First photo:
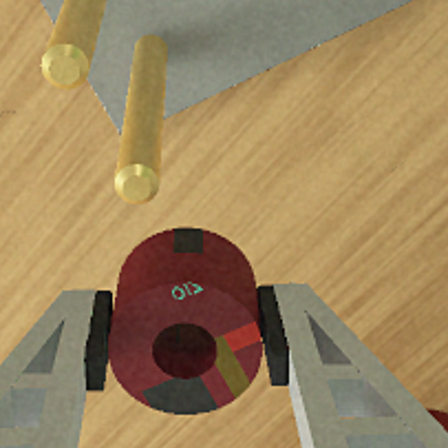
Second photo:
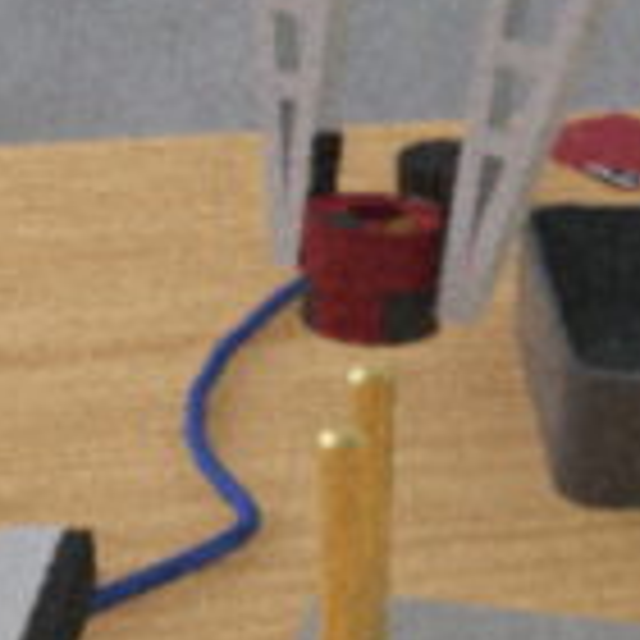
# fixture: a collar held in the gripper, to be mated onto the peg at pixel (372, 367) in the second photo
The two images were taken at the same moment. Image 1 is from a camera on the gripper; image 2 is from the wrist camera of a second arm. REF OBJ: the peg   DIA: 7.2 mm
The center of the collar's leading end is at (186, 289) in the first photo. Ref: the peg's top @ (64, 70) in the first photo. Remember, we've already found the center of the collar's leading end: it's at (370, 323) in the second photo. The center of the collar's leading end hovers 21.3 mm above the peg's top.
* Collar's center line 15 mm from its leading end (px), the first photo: (185, 347)
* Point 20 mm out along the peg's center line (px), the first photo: (46, 127)
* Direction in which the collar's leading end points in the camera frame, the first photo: [0.02, -0.44, 0.90]
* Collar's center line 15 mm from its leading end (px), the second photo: (377, 218)
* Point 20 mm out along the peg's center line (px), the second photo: (374, 250)
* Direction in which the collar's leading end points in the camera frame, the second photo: [-0.07, 0.92, 0.38]
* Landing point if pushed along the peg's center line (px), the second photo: (368, 458)
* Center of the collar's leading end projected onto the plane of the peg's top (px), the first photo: (187, 214)
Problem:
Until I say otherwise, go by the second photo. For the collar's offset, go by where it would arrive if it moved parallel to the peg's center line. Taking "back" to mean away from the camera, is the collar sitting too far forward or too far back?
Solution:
too far forward
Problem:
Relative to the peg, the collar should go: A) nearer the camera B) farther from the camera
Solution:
B
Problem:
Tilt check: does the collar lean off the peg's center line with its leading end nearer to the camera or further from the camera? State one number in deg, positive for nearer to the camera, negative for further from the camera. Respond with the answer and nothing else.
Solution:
4
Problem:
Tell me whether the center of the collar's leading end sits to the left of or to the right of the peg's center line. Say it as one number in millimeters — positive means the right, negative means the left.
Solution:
-0.4
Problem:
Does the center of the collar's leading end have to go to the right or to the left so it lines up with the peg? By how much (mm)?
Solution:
Right, 0.4 mm
